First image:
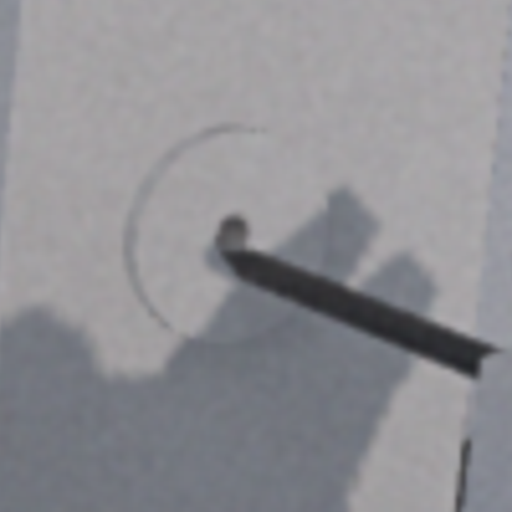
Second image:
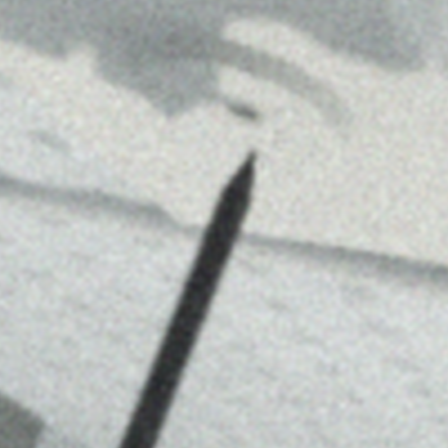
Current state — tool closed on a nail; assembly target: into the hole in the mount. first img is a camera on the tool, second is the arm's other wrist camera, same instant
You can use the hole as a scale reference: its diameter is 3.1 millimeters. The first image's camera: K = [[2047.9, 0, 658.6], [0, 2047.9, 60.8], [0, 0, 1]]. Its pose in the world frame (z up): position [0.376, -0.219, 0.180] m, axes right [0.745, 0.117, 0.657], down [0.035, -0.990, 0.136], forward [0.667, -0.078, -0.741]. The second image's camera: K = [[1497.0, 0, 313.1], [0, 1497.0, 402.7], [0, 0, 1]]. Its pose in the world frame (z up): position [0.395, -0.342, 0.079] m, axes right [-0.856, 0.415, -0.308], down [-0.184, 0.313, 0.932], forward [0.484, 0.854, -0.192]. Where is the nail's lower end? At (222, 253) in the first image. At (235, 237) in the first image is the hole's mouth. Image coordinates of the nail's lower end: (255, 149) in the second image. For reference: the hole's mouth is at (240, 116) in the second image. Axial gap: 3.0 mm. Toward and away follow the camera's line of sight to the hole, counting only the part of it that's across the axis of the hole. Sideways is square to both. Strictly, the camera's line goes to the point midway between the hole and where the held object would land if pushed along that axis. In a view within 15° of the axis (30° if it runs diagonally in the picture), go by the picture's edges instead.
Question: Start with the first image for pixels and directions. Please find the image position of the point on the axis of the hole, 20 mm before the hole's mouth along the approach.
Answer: (373, 291)
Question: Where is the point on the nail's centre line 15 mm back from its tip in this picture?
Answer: (330, 298)
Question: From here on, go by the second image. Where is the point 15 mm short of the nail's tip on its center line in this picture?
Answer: (184, 326)
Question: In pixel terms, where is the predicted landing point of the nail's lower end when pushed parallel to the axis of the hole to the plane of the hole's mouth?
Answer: (267, 115)
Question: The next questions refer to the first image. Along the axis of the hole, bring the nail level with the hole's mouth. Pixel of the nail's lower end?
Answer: (203, 246)
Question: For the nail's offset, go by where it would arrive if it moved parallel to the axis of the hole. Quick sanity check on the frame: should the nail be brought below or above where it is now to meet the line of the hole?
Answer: Above
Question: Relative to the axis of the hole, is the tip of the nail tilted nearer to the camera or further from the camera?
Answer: nearer
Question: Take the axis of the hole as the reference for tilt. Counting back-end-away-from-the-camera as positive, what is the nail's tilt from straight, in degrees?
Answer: 2 degrees
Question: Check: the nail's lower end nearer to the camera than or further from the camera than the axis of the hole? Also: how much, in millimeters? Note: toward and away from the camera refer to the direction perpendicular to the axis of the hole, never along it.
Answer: nearer, 2.4 mm
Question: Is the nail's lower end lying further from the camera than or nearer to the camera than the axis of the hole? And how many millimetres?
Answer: nearer, 2.4 mm
